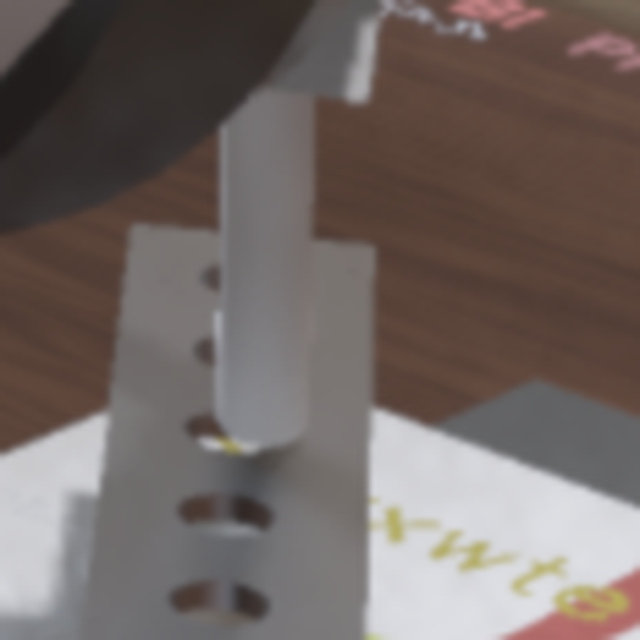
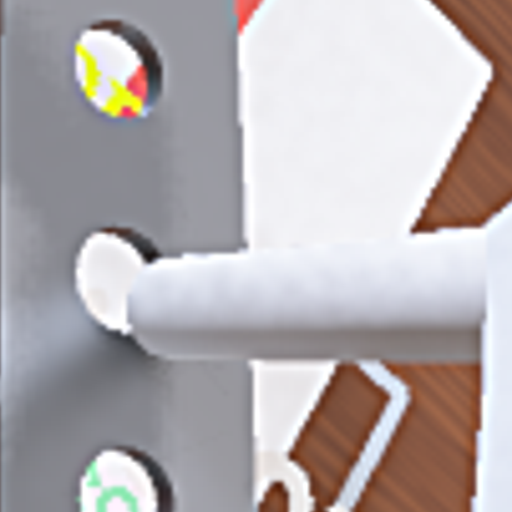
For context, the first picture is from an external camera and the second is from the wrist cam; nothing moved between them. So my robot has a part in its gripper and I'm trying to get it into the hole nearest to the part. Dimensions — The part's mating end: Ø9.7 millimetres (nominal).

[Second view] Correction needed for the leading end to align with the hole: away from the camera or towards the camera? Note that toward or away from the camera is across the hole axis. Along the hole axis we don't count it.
towards
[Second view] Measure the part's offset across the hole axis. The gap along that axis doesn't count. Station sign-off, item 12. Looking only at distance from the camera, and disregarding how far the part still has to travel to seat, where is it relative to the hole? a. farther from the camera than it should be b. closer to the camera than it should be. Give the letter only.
a
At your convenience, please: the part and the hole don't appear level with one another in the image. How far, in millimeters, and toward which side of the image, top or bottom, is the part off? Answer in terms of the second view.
Toward the bottom, 4 mm
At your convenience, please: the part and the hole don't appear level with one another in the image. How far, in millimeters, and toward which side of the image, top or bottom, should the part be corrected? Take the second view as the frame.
Toward the top, 4 mm
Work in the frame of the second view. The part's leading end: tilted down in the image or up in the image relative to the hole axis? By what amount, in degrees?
up, 7.7 degrees
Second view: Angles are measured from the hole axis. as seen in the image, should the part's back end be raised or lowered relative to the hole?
it should be raised.
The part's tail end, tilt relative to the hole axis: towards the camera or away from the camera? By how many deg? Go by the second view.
towards, 7.3 degrees
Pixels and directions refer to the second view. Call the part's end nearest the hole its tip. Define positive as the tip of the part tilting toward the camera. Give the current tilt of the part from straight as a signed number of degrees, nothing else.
-7.3
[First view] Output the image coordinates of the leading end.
(263, 425)
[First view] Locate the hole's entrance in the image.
(232, 431)
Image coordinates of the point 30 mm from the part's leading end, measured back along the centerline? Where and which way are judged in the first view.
(266, 187)
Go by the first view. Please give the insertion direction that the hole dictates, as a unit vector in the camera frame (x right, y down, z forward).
[-0.09, 0.91, 0.40]
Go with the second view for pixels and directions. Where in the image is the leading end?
(165, 308)
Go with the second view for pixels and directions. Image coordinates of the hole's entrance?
(123, 278)
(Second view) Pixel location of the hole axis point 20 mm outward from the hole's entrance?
(243, 234)
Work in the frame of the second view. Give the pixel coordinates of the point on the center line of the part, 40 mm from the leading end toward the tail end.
(422, 298)
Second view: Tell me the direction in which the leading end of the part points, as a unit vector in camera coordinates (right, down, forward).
[-0.47, 0.20, 0.86]
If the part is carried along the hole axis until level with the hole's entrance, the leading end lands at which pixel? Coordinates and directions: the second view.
(152, 313)
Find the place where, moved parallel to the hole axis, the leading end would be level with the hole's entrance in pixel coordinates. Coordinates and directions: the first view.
(261, 445)
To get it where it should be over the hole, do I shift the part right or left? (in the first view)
left
